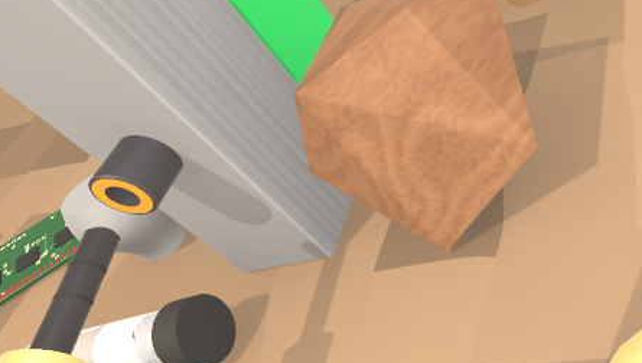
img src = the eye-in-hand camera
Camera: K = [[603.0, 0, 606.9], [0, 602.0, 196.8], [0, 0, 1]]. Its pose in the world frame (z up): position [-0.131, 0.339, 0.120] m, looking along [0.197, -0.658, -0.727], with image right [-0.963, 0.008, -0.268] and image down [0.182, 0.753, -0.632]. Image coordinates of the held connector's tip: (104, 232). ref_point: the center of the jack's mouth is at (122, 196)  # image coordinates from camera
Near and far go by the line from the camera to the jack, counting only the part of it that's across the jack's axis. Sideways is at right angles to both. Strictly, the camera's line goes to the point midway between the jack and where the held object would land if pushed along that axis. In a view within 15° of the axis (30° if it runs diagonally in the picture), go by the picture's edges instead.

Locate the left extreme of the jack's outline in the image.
(105, 189)
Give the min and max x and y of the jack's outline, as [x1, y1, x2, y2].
[104, 186, 140, 206]
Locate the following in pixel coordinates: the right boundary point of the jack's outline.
(140, 203)
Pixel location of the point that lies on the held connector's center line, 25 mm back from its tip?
(56, 338)
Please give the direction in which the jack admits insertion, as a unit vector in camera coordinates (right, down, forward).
[-0.01, -0.75, 0.66]
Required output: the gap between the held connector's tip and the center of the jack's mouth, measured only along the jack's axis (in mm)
10 mm
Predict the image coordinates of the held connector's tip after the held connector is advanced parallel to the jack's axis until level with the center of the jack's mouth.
(126, 199)
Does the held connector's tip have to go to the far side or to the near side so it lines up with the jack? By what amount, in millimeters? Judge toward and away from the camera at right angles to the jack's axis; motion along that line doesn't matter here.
0 mm
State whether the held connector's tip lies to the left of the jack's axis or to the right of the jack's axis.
Right
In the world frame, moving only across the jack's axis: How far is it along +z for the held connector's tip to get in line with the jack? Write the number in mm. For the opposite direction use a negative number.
1
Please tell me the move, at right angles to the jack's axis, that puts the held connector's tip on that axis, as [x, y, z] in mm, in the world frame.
[0.0, 0.0, 1.1]
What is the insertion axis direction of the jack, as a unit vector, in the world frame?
[0.00, -1.00, 0.00]
